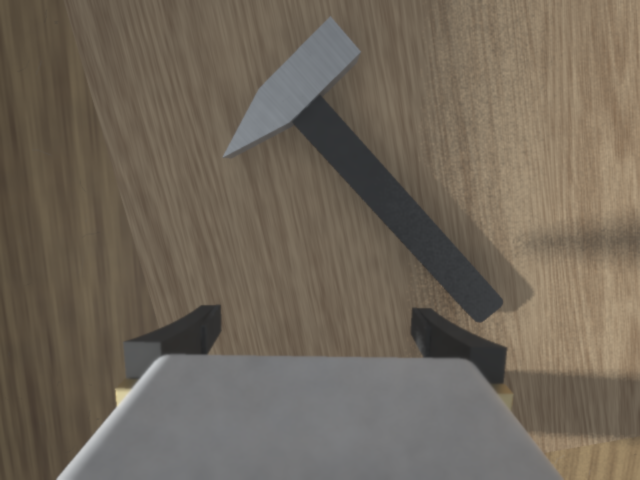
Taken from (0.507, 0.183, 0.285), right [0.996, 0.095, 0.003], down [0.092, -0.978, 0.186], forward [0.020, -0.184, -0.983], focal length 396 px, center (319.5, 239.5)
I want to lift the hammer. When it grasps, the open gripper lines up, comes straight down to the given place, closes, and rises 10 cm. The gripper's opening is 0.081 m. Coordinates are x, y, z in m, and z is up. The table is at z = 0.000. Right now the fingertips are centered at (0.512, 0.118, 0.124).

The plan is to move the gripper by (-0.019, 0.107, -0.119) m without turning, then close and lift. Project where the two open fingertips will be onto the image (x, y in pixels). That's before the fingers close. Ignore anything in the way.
(244, 98) and (364, 100)

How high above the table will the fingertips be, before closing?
0.006 m

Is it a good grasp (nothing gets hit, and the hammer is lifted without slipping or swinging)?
Yes.
